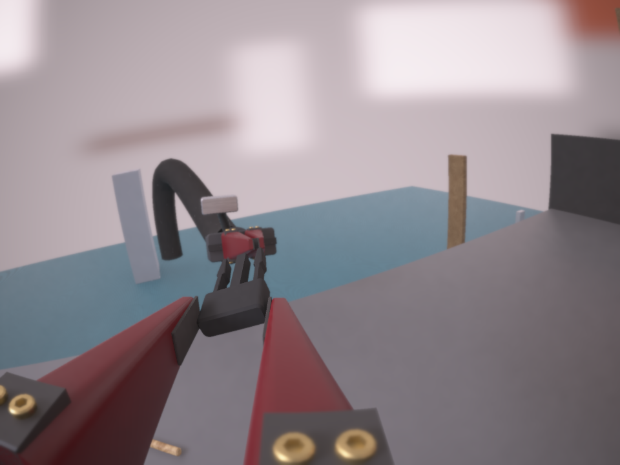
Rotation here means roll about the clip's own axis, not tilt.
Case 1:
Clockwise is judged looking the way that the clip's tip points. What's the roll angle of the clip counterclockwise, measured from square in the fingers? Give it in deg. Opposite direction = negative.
18
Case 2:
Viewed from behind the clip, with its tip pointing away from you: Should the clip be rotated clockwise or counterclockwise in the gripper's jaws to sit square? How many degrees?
Clockwise, 18 deg
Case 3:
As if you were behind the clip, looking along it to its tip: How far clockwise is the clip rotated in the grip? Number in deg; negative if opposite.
-18
